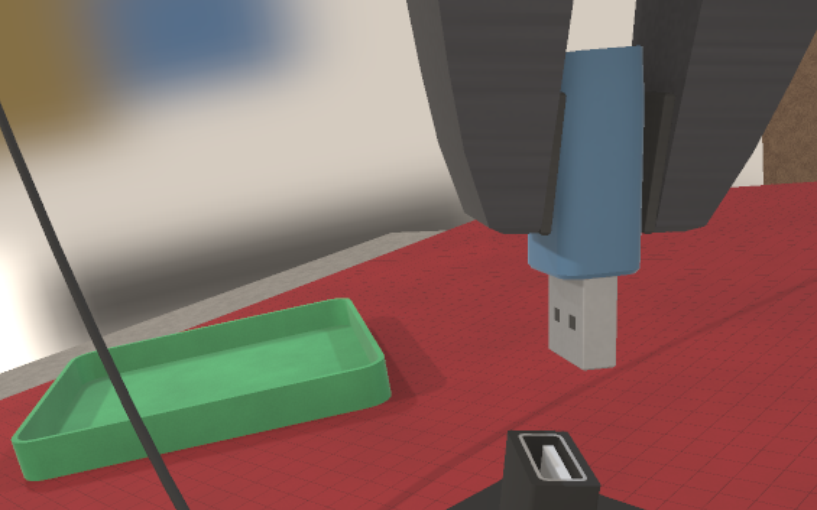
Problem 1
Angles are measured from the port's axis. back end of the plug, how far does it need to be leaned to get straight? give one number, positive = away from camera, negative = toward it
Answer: -3.1°
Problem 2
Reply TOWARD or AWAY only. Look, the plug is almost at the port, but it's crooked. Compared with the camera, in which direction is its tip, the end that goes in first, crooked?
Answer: TOWARD
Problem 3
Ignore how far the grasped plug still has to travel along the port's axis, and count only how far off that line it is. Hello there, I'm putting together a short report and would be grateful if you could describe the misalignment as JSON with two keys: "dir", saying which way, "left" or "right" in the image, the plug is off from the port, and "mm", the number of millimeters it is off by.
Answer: {"dir": "right", "mm": 2.1}
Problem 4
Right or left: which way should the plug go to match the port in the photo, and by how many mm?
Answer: Left, 2.1 mm
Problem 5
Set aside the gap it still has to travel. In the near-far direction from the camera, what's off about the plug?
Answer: It's too far from the camera.
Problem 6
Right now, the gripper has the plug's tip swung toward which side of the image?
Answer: Right
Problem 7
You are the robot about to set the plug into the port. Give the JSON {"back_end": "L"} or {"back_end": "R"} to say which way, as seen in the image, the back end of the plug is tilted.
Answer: {"back_end": "L"}
